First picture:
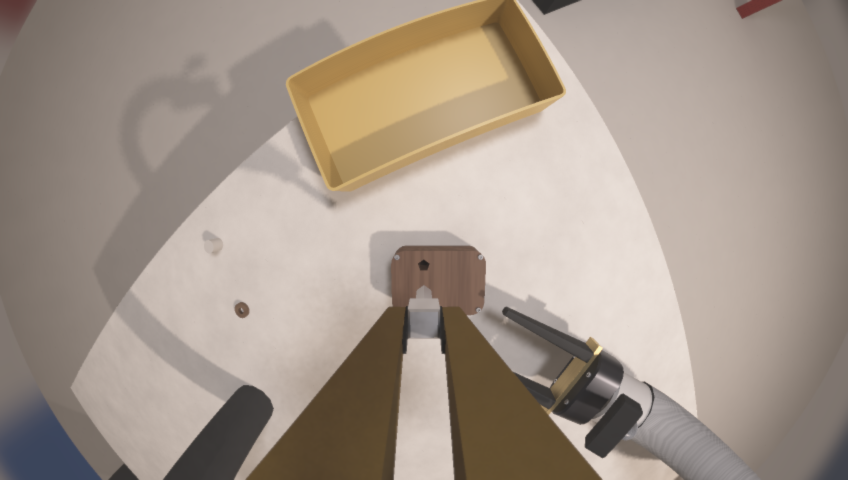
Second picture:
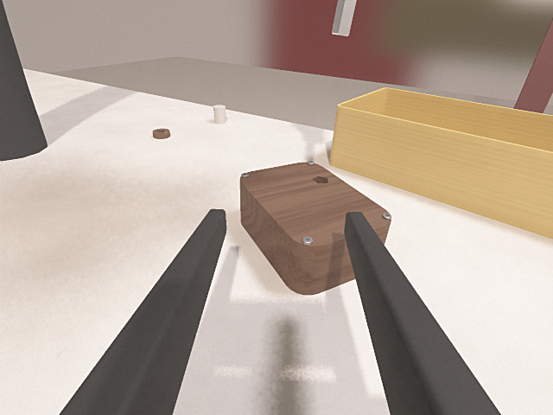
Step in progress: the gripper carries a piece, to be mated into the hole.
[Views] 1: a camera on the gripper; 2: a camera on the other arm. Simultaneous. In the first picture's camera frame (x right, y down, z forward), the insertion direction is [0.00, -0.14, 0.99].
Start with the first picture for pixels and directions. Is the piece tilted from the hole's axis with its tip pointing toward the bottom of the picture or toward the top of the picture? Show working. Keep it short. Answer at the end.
Tip at (424, 292)
50 mm back along its center line: (424, 312)
If it were straight, that would be at (424, 322)
The difference has a component of 10.4 px toward the top of the picture
At about 1.9 px/mm, that's 10.4 / 1.9 = 5.5 mm
Its tail end leans asin(5.5 / 50) = 6° that way, so its tip points toward the bottom of the picture
Answer: Down

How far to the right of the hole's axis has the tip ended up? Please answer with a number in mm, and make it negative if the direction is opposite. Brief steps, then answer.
Tip at (424, 292), hole at (423, 265)
Gap along the axis ≈ 82.7 mm
Pushed straight in, it lands at (423, 264)
Its miss has a component of 0.0 px left
Scale that way ≈ 1.12 px/mm
Offset = 0.0 / 1.12 = 0.0 mm
Answer: 0.0
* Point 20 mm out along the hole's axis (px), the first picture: (423, 270)
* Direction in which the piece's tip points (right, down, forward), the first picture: [0.00, -0.03, 1.00]
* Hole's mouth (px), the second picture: (320, 179)
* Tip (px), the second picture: (340, 35)
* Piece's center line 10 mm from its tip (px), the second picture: (345, 12)
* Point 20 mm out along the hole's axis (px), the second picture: (324, 150)
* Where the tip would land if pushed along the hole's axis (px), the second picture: (321, 179)
